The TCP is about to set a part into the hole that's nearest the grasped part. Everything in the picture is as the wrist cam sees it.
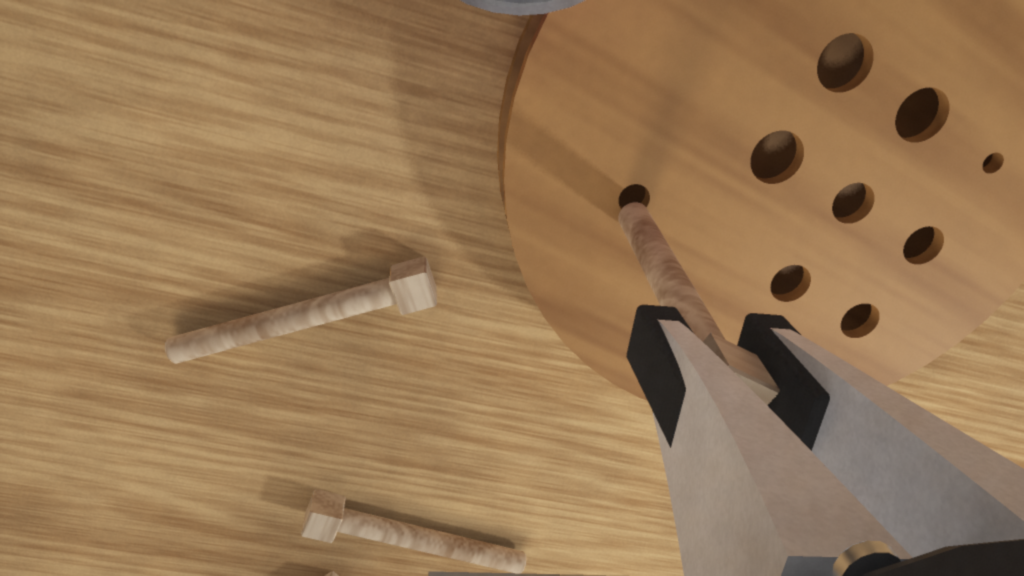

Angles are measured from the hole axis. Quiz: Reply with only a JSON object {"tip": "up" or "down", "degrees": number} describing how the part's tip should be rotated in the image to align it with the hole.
{"tip": "down", "degrees": 2}
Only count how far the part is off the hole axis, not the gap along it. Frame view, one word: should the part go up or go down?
up
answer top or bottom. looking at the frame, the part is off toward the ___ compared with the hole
bottom
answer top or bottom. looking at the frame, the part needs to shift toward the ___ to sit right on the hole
top
